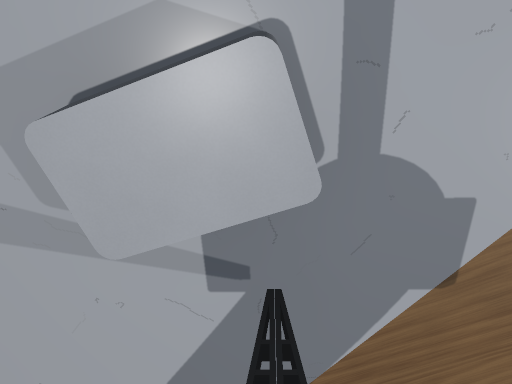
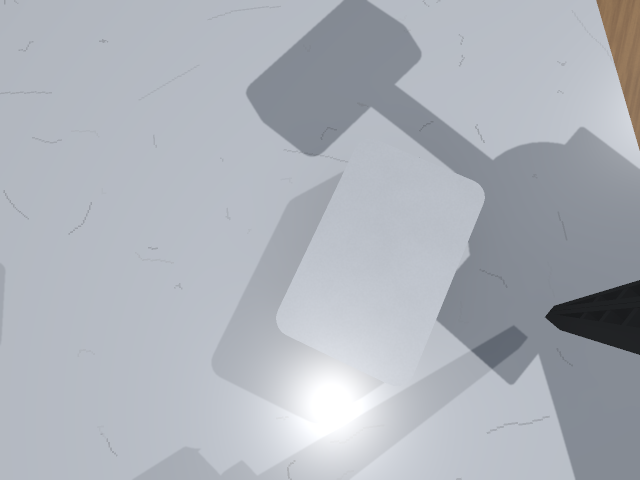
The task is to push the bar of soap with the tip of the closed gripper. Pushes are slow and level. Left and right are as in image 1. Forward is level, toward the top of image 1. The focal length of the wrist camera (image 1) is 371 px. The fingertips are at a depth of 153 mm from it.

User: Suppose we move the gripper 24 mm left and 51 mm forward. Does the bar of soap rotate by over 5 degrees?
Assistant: No.

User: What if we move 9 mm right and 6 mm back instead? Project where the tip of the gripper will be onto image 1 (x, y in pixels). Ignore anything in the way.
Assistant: [296, 306]
